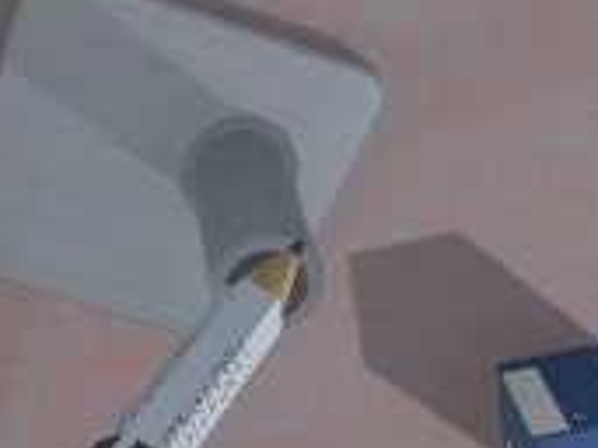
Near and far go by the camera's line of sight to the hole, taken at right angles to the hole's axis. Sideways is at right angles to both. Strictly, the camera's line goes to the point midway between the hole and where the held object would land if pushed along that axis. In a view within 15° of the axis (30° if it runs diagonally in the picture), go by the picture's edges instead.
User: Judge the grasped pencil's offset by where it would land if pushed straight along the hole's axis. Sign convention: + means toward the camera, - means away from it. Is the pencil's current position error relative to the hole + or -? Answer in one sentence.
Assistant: The error is +.

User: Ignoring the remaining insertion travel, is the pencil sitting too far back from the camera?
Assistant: No.

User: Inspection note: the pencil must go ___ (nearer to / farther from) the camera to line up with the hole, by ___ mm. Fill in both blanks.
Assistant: Farther from, 12.5 mm

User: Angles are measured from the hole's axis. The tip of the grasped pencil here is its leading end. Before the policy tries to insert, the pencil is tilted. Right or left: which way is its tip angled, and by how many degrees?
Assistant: Right, 28 degrees

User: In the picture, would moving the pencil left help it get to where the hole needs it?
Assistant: Yes
